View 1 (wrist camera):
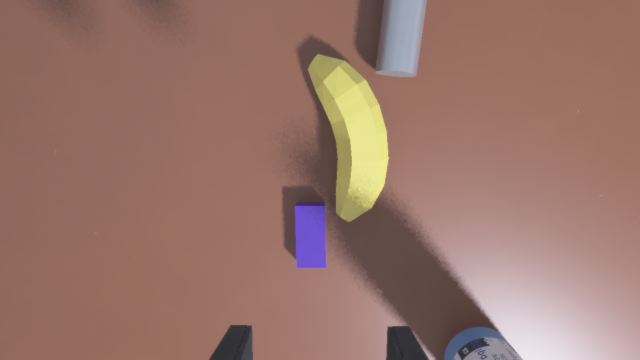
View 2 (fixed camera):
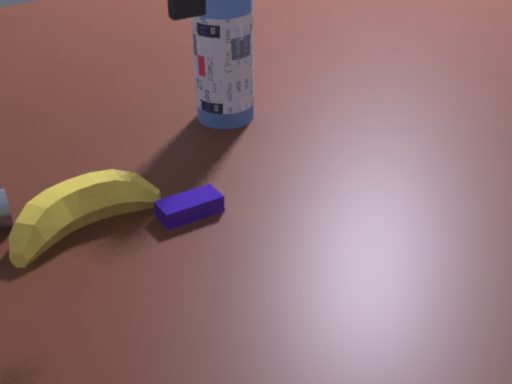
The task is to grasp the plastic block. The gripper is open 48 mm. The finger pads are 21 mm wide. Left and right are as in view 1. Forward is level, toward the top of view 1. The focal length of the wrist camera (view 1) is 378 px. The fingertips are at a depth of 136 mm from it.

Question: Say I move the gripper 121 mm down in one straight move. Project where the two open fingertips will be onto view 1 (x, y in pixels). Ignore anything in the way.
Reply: [284, 243] and [355, 244]

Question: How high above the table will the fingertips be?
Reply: 34 mm

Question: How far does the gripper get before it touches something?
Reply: All the way

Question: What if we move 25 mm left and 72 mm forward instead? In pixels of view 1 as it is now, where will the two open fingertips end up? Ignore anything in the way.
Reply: [171, 151] and [316, 152]

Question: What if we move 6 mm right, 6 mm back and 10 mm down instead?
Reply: [273, 349] and [397, 350]
